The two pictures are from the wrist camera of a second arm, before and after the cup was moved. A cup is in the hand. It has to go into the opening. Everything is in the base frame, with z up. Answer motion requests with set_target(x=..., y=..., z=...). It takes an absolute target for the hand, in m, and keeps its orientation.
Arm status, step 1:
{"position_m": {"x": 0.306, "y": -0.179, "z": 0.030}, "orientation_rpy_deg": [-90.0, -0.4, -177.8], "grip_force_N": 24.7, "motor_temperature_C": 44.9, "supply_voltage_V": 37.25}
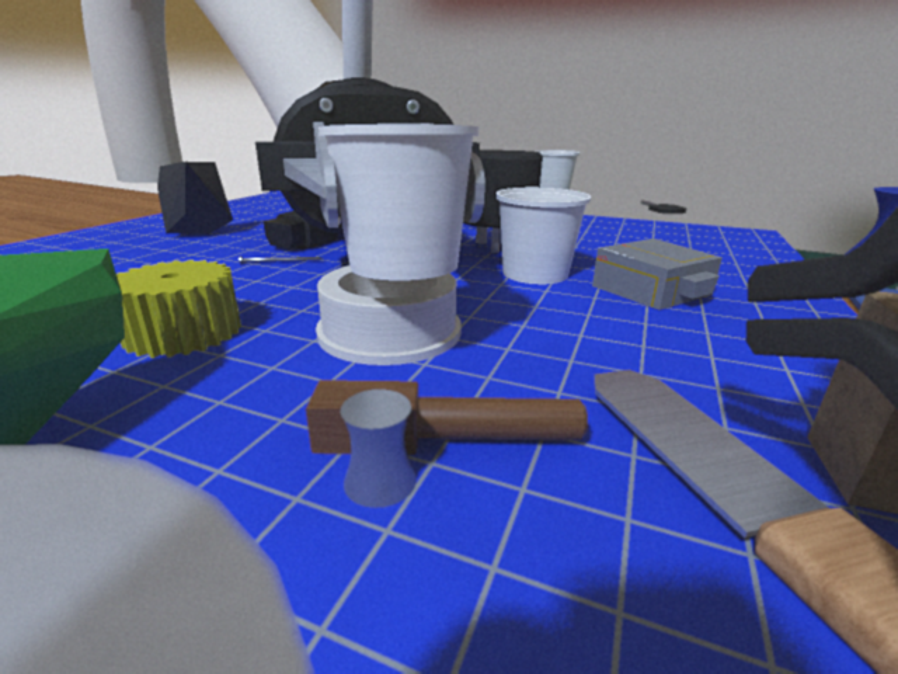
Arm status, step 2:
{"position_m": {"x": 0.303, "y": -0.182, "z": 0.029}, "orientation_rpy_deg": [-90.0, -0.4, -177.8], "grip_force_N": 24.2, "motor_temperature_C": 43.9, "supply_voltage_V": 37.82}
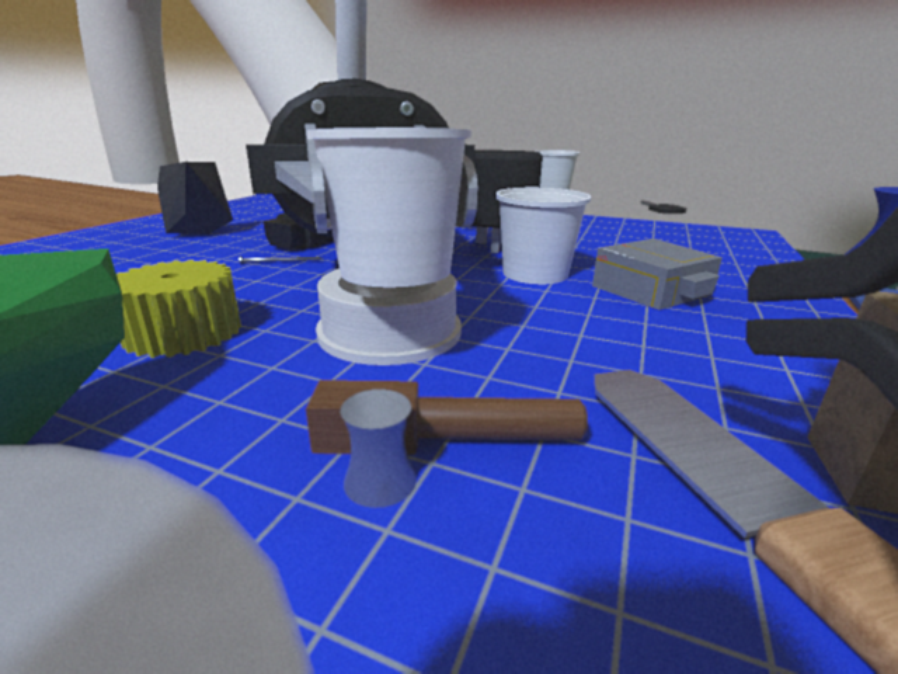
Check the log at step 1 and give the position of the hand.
{"x": 0.306, "y": -0.179, "z": 0.030}

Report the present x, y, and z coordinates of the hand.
{"x": 0.303, "y": -0.182, "z": 0.029}
